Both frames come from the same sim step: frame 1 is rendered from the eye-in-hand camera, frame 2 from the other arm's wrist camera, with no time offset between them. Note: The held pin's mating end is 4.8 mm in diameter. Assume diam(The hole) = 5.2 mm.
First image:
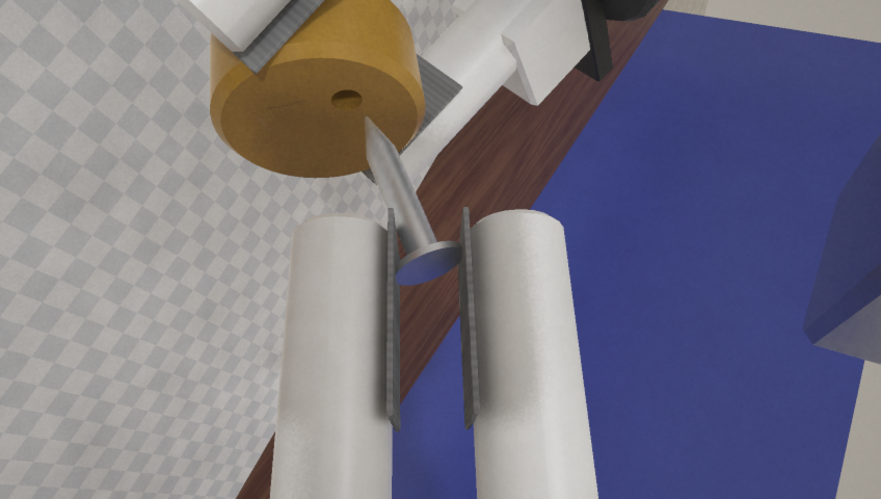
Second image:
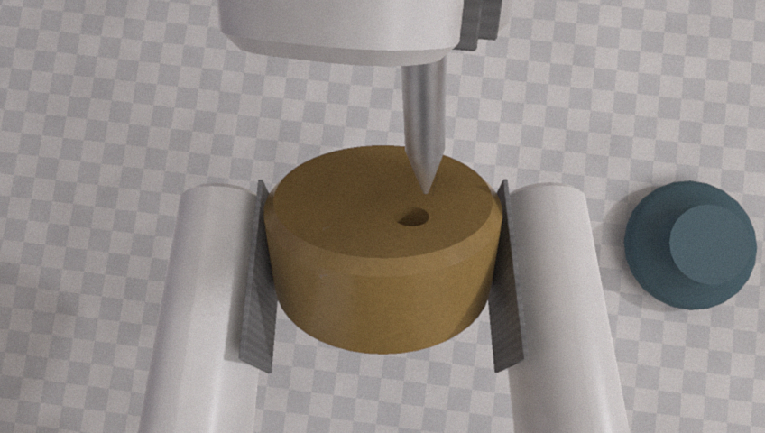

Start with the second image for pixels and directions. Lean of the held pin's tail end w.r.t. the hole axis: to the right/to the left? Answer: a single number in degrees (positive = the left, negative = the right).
3
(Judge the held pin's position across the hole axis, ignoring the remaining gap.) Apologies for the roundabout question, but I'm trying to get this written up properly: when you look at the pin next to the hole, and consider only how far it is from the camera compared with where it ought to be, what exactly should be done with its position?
Move it farther from the camera
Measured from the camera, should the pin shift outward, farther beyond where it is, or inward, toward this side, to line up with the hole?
Outward
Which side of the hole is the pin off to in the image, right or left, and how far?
Right, 1.8 mm
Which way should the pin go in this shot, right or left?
It should go left.
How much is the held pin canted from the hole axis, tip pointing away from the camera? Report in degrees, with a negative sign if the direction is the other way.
12
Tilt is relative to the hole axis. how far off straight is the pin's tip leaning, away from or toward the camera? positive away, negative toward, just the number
+12°
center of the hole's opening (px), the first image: (346, 100)
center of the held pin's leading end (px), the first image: (366, 117)
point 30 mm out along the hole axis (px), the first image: (366, 265)
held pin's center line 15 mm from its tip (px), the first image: (399, 195)
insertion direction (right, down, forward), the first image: [-0.16, -0.90, 0.40]
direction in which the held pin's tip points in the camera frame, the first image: [-0.37, -0.85, 0.37]
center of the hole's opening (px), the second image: (411, 216)
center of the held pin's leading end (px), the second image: (425, 192)
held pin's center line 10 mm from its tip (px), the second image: (424, 128)
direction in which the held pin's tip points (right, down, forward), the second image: [0.07, 0.70, 0.71]
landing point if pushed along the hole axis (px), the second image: (423, 230)
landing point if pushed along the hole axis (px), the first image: (362, 87)
